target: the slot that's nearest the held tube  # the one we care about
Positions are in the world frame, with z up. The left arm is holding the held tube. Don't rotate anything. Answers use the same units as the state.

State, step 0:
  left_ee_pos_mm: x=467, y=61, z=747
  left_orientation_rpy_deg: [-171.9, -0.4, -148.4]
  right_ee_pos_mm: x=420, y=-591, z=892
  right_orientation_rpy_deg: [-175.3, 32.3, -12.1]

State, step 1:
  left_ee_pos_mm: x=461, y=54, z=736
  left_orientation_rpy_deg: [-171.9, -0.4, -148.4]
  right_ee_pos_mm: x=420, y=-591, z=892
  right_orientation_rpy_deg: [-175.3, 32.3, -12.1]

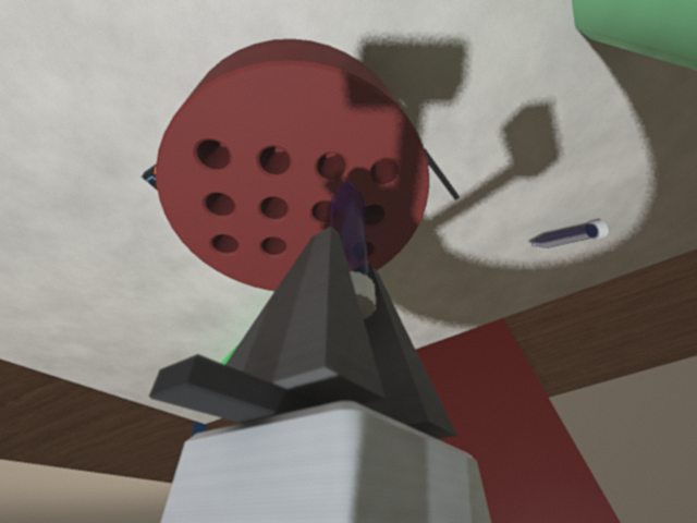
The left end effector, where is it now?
x=461, y=54, z=736
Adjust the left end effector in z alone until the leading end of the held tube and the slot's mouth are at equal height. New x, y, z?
x=461, y=54, z=696
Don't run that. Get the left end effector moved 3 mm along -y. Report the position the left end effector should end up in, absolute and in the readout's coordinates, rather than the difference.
x=461, y=51, z=736
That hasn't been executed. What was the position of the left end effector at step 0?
x=467, y=61, z=747
